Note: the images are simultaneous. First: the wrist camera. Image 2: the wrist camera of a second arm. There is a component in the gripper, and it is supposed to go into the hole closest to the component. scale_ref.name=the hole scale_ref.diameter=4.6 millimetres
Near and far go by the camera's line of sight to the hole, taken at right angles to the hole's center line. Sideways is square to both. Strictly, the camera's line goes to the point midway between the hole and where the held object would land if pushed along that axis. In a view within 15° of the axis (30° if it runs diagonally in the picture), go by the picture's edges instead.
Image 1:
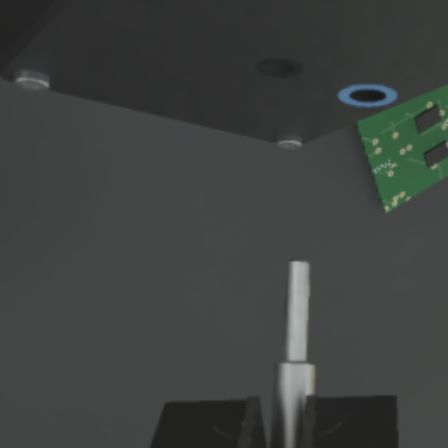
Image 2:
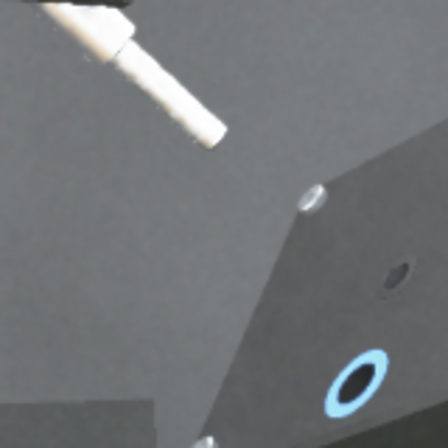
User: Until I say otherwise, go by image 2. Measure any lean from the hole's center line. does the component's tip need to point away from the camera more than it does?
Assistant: yes

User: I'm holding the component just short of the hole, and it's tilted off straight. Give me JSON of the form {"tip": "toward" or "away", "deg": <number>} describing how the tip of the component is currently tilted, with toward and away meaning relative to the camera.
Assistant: {"tip": "toward", "deg": 3}

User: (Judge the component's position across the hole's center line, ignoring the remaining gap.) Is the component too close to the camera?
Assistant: Yes.

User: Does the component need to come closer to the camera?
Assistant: No.

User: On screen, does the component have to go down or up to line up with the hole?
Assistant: Up

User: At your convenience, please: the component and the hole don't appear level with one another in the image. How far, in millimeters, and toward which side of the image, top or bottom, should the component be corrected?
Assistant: Toward the top, 2.8 mm

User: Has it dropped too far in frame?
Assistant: Yes
